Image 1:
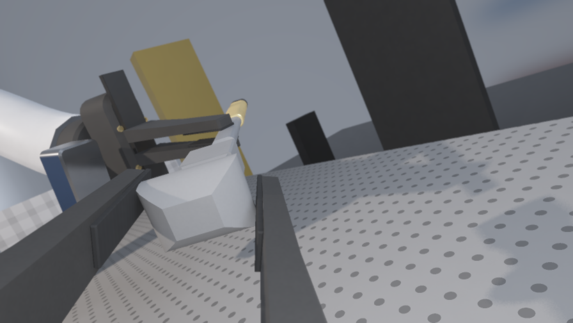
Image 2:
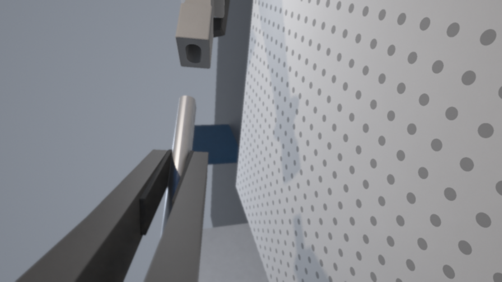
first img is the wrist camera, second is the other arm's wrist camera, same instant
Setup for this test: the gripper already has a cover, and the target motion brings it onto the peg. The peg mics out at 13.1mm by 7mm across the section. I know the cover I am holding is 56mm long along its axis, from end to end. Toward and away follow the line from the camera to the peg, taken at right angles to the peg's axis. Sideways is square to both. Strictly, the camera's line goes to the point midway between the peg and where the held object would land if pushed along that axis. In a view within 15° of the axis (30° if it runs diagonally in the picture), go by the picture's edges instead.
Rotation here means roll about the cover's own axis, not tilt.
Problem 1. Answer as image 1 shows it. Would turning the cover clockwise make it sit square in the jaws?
Yes
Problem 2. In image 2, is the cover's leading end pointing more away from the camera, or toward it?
Toward
